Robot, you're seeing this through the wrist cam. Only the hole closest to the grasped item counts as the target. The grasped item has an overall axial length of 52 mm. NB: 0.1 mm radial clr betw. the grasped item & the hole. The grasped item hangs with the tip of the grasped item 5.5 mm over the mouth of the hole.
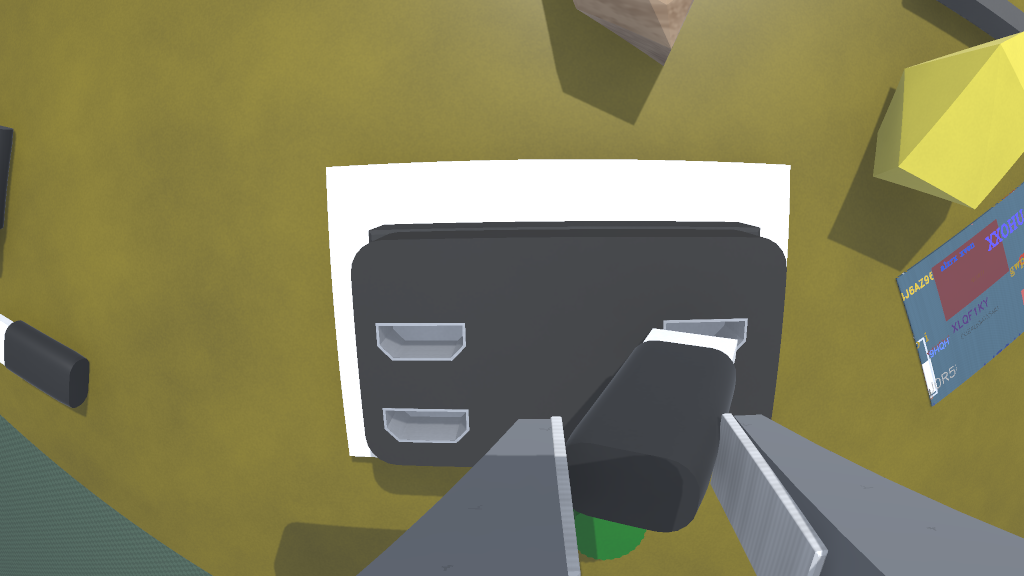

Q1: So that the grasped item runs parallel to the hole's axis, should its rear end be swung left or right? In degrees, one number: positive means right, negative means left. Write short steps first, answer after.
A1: Leading end at (693, 349)
50 mm back along its center line: (629, 480)
If it were straight, that would be at (792, 460)
The difference has a component of 150.1 px left
At about 7.1 px/mm, that's 150.1 / 7.1 = 21.1 mm
Its rear end leans asin(21.1 / 50) = 25° that way, so its leading end points right
Answer: 25

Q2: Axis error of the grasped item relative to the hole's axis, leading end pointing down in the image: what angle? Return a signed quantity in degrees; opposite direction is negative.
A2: -5

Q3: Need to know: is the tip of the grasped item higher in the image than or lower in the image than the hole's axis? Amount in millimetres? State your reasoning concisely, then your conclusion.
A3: Leading end at (693, 349), hole at (705, 338)
Gap along the axis ≈ 5.5 mm
Pushed straight in, it lands at (686, 341)
Its miss has a component of 3.5 px down in the image
Scale that way ≈ 4.41 px/mm
Offset = 3.5 / 4.41 = 0.8 mm
Answer: 0.8 mm lower
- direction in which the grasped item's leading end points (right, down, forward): [0.45, -0.25, 0.86]
